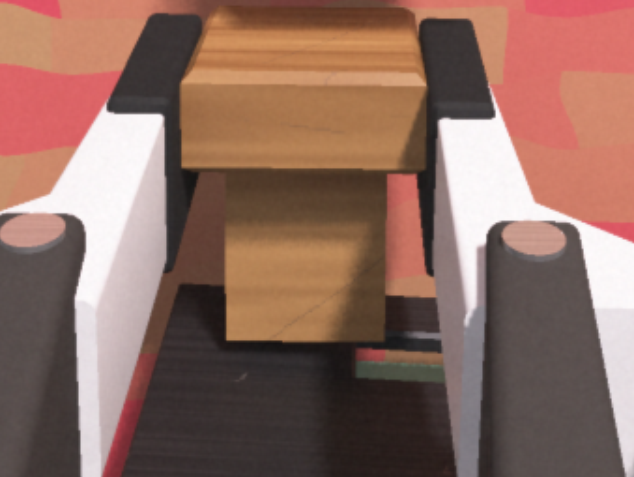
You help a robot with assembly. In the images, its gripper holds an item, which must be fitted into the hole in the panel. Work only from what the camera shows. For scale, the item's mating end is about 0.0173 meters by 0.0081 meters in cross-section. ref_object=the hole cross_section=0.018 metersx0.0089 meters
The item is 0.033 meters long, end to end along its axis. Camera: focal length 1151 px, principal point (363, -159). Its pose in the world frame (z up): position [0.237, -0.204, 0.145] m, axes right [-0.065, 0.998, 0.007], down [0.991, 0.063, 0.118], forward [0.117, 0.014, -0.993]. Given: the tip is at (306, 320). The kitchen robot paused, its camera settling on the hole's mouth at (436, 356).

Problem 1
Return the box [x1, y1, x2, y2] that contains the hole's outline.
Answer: [356, 330, 522, 384]
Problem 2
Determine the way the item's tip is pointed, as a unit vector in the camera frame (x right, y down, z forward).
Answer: [-0.01, 0.99, 0.15]
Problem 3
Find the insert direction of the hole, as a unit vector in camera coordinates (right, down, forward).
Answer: [-0.06, 0.99, 0.12]
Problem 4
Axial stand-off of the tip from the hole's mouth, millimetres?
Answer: 3 mm
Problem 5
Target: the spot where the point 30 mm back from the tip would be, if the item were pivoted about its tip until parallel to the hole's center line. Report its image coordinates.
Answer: (322, 61)
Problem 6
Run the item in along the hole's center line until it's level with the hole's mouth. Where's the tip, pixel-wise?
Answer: (305, 343)
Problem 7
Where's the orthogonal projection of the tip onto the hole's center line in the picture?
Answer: (438, 333)
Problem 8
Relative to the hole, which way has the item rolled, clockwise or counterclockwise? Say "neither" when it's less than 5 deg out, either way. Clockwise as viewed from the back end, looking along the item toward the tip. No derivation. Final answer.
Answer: neither
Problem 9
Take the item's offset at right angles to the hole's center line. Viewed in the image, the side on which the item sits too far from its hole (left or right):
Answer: Left
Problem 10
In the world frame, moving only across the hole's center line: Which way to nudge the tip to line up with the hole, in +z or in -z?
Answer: +z
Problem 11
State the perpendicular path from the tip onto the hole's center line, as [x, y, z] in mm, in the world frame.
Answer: [0.0, 14.7, 1.2]
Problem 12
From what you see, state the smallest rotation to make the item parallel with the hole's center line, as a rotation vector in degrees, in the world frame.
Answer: [0, -2, -3]
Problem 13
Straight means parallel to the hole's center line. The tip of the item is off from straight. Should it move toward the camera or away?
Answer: toward
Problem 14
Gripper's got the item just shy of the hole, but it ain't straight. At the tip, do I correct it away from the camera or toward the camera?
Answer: Toward
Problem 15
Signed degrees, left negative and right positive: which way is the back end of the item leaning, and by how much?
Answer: -3°
